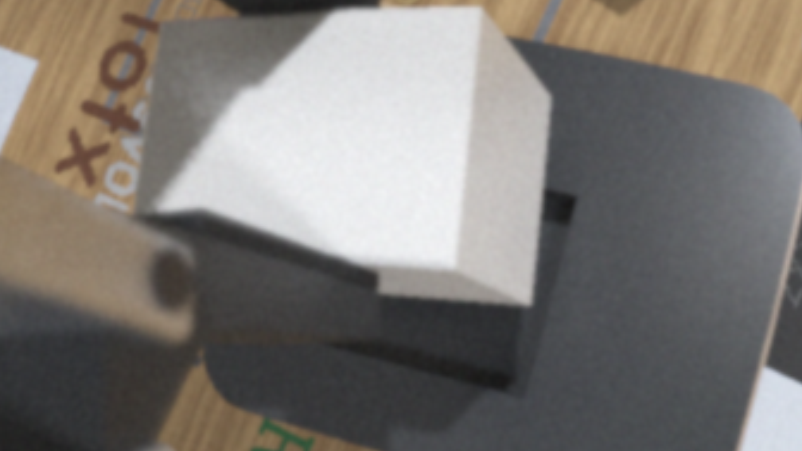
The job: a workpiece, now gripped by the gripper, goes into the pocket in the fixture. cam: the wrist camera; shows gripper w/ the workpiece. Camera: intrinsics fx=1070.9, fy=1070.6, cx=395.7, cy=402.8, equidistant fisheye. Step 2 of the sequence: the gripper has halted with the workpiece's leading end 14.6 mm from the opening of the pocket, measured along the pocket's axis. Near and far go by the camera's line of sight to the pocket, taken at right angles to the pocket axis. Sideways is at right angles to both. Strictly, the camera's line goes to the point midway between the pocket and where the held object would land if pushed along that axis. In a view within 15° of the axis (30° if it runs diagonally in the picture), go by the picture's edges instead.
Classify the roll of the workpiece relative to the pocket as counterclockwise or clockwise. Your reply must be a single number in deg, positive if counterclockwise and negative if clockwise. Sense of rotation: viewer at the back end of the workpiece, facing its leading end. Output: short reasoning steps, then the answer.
Across its leading end, its midline runs from x=390, y=289 to x=411, y=100
Matched to the pocket, that would run from x=376, y=287 to x=425, y=101
So it's rolled about 9° counterclockwise
Answer: 9
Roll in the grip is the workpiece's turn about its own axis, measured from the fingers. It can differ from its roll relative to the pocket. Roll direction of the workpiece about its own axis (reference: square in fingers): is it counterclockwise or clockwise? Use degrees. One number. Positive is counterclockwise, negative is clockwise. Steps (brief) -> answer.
Across its leading end, its midline runs from x=390, y=289 to x=411, y=100
Square in the fingers, that would run from x=401, y=289 to x=401, y=101
So it's rolled about 7° clockwise
Answer: -7
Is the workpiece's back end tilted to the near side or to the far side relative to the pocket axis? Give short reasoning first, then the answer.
If it were straight, the workpiece would be seen about 21° from end-on
It's seen about 24° from end-on
Its back end leans 24 - 21 = 3° to the far side, so its leading end points to the near side
Answer: Far side
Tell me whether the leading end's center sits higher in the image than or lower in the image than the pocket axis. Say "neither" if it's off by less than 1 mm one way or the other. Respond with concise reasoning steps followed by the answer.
Leading end at x=401, y=193, pocket at x=416, y=263
Gap along the axis ≈ 14.6 mm
Pushed straight in, it lands at x=430, y=213
Its miss has a component of 50.3 px toward the top of the picture
Scale that way ≈ 6.77 px/mm
Offset = 50.3 / 6.77 = 7.4 mm
Answer: Higher
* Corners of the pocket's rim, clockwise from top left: x=316, y=140, x=577, y=195, x=524, y=399, x=266, y=328
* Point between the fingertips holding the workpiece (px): x=322, y=147
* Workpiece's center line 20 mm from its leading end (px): x=341, y=158
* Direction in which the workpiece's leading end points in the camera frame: [0.35, 0.02, 0.93]
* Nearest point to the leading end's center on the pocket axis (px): x=385, y=248
